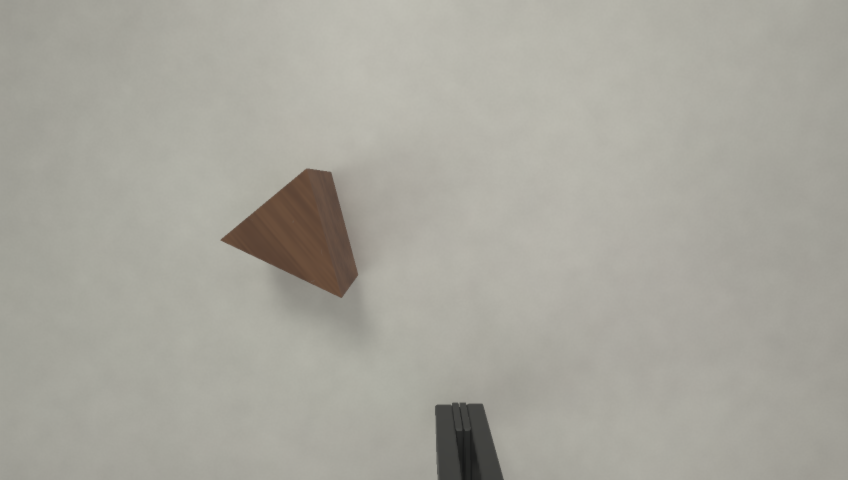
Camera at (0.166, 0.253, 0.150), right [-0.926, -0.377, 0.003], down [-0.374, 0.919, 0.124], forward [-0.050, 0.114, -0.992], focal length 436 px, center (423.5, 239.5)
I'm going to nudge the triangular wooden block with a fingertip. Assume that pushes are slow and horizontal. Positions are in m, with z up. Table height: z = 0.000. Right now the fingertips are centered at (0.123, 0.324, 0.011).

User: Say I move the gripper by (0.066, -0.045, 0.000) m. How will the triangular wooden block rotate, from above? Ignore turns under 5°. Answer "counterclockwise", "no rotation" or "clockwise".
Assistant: counterclockwise

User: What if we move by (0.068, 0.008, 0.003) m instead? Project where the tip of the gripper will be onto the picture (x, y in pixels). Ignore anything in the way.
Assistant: (261, 381)

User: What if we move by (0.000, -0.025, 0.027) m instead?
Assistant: (503, 403)

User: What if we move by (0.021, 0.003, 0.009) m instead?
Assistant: (396, 430)
